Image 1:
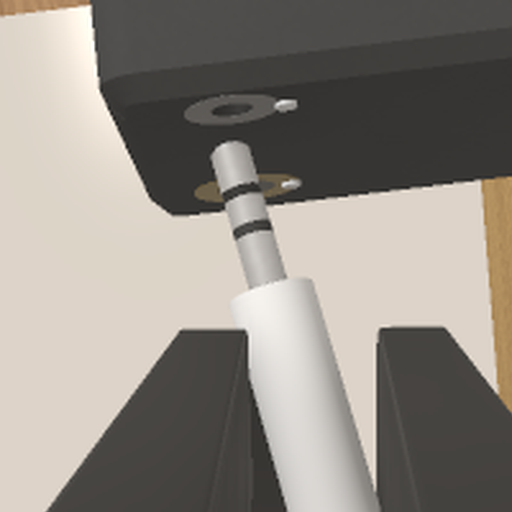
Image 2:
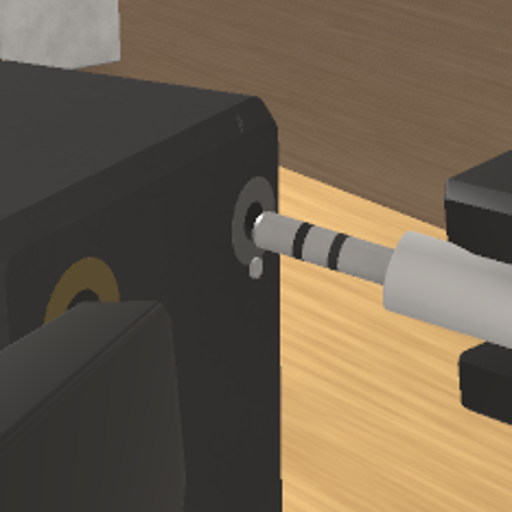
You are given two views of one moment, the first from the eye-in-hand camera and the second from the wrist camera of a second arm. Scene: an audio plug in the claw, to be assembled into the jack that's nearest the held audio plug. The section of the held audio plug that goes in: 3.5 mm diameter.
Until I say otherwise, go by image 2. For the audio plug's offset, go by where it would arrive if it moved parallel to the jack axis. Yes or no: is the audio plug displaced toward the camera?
Yes
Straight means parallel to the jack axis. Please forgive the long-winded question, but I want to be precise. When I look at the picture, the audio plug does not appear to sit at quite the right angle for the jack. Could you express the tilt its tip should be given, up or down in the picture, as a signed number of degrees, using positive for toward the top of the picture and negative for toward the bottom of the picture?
-7°
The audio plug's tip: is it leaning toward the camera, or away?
toward
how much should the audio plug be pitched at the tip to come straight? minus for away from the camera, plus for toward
-7°
